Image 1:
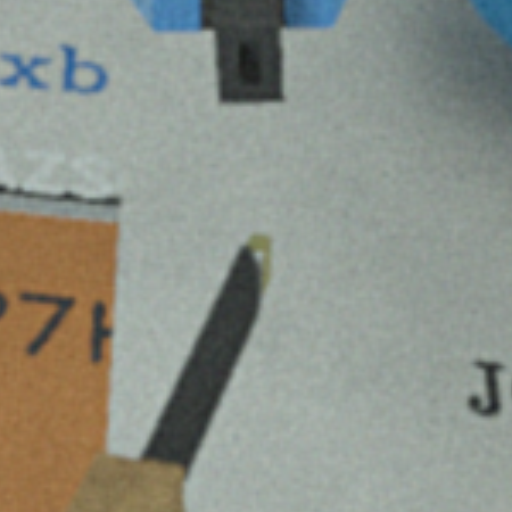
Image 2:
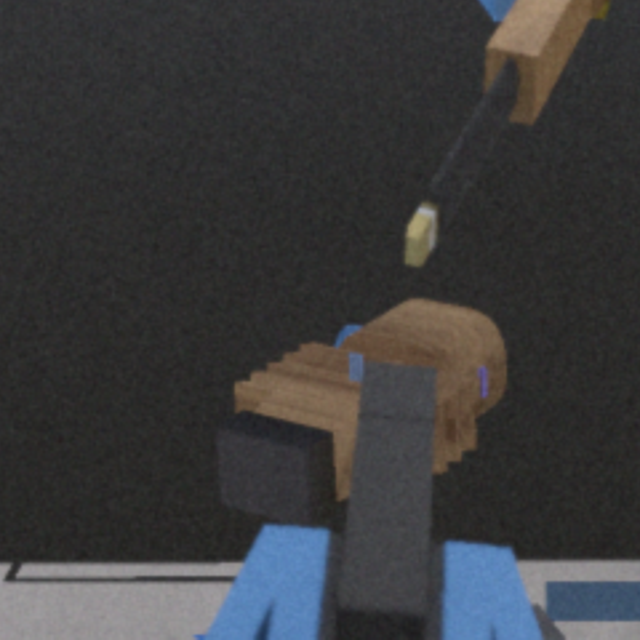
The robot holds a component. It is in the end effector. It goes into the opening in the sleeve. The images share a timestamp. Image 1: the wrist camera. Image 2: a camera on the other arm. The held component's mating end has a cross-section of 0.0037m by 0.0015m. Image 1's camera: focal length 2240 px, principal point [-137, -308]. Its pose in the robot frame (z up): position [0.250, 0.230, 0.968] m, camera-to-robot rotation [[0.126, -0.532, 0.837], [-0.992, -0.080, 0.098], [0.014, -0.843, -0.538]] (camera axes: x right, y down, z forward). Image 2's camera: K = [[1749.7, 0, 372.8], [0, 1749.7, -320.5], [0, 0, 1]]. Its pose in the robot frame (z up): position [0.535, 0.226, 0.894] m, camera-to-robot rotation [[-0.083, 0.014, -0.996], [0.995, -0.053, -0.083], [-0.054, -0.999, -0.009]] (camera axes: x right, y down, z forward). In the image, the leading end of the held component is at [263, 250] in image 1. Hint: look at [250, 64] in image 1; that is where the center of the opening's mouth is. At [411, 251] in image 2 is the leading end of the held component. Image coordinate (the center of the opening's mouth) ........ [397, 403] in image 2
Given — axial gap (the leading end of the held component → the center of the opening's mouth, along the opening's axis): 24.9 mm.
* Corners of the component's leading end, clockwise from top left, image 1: [255, 233], [270, 235], [271, 268], [256, 265]
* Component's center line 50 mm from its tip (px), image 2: [548, 20]
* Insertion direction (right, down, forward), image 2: [-0.06, 0.29, -0.95]
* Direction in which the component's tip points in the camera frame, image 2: [-0.34, 0.25, -0.91]
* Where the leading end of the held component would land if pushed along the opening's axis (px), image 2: [398, 444]
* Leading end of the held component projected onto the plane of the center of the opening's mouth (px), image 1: [248, 104]

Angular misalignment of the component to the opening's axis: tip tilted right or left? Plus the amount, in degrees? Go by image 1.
Right, 16°

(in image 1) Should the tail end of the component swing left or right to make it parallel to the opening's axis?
Right

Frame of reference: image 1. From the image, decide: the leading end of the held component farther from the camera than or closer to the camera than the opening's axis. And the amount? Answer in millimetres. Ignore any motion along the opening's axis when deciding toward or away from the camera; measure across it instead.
Farther, 3.8 mm

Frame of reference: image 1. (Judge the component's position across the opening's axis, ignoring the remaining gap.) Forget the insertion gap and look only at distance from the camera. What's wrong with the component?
Too far from the camera.

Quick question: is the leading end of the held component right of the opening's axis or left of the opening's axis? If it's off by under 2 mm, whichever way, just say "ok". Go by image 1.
ok
